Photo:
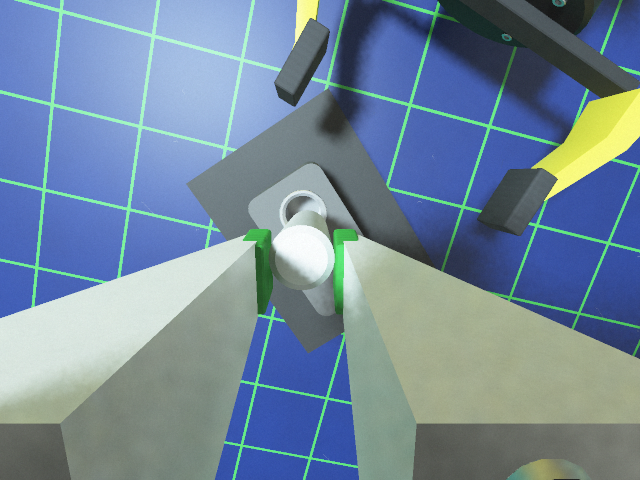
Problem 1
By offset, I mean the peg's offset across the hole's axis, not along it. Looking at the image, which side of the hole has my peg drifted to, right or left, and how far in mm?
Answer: Right, 2.3 mm
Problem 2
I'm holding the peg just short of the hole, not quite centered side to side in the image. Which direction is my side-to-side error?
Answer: Rightward.
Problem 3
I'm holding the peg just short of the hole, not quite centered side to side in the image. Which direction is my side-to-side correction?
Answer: Leftward.
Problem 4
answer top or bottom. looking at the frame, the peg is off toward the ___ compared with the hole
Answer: bottom
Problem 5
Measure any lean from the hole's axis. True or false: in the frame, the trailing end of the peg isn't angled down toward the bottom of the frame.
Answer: True
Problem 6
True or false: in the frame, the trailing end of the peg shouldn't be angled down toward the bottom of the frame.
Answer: False
